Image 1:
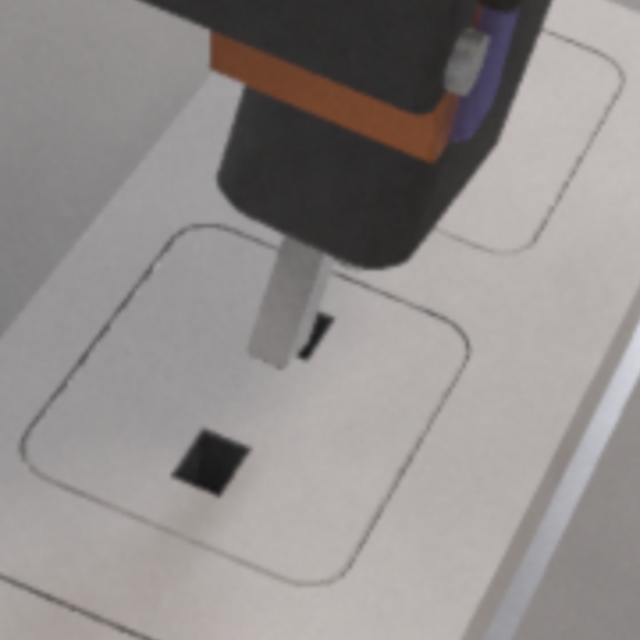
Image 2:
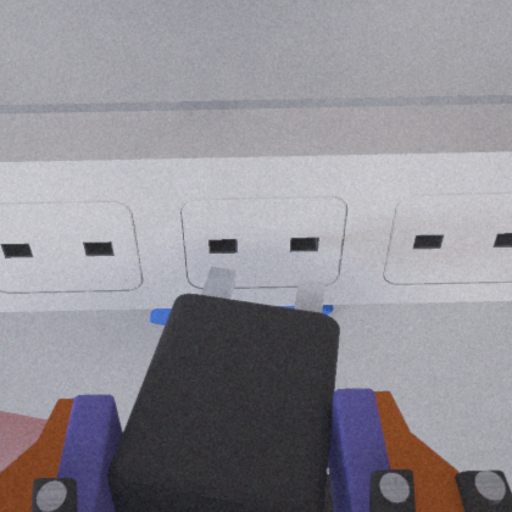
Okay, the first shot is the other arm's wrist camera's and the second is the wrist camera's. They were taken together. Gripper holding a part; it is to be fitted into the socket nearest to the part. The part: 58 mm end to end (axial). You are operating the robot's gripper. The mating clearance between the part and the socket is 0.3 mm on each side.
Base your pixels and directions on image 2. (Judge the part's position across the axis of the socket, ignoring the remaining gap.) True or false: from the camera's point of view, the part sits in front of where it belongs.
True
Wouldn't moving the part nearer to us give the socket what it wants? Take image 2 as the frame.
No
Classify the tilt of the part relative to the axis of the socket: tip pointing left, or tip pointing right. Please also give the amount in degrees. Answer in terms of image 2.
12 deg right
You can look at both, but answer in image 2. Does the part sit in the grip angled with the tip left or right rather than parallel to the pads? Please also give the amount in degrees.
13 deg right
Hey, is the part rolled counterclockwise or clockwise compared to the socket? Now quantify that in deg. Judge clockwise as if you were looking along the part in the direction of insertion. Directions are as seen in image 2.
0 deg
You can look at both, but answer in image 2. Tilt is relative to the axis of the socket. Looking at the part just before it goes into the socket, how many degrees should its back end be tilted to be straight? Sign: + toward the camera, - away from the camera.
-4°
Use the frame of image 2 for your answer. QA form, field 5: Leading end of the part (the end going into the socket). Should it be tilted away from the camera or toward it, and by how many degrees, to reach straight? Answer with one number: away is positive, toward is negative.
-4°
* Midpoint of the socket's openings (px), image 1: (256, 394)
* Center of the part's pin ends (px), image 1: (315, 301)
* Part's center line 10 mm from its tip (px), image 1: (345, 216)
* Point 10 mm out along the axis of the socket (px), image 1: (269, 324)
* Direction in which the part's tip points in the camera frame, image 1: [-0.34, 0.75, 0.56]
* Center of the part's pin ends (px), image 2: (267, 278)
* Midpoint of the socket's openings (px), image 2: (263, 245)
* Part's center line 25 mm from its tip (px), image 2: (247, 362)
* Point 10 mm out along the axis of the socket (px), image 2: (265, 273)
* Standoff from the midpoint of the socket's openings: 15.4 mm
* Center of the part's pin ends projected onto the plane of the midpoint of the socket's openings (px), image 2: (264, 234)
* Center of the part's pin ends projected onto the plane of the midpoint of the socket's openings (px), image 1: (292, 410)
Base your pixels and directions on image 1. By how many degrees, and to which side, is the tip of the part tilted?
6° to the left
